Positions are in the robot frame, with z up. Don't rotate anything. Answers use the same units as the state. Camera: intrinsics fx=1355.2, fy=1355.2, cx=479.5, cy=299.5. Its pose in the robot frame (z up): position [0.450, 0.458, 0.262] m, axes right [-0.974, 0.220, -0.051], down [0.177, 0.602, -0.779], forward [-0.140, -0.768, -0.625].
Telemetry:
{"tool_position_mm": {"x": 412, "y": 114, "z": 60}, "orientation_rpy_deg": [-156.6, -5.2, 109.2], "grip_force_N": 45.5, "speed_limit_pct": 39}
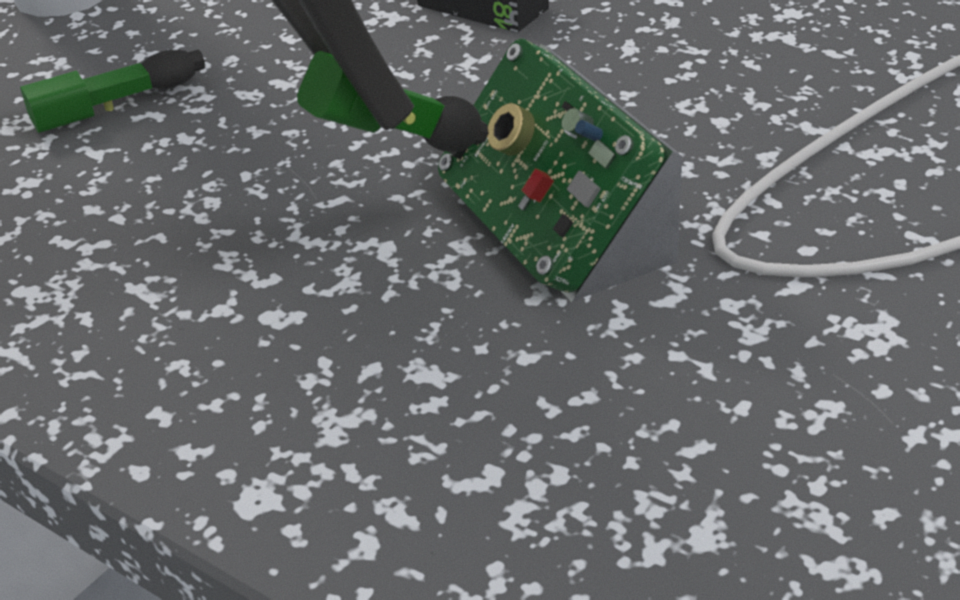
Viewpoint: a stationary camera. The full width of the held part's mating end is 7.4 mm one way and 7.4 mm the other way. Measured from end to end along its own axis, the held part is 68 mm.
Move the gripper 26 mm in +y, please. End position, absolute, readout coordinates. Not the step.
{"x": 412, "y": 140, "z": 60}
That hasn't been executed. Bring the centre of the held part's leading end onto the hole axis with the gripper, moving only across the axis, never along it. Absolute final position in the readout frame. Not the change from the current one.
{"x": 409, "y": 113, "z": 64}
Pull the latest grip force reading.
45.5 N
